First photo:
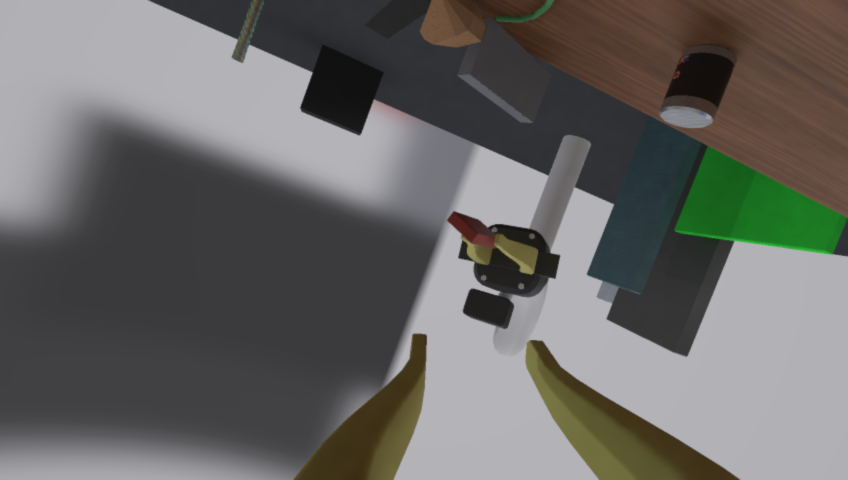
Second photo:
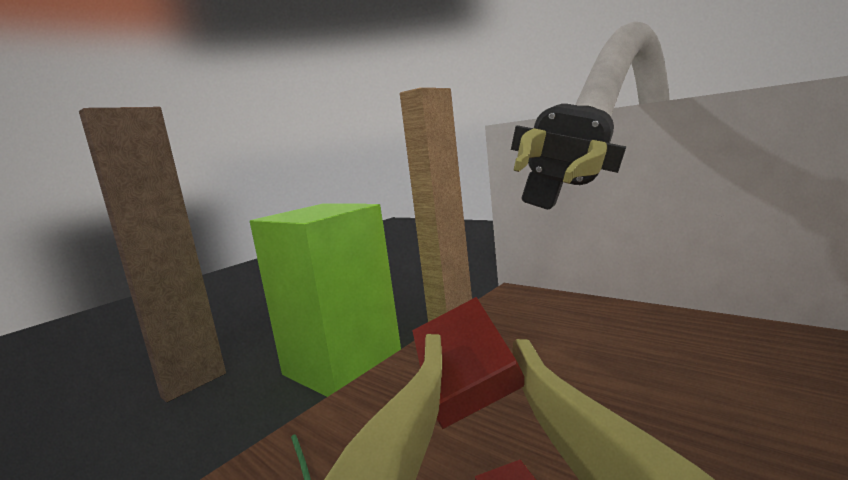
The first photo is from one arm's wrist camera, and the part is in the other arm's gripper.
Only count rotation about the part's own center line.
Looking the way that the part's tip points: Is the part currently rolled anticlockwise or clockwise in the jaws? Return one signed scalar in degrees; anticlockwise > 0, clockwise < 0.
+29.8

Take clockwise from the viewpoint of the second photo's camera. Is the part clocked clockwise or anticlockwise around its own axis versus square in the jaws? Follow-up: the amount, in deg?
Anticlockwise, 29.8 degrees

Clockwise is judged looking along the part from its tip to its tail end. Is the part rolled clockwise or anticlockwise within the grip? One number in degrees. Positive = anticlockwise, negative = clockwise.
-29.8

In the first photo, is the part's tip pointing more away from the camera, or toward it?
Toward
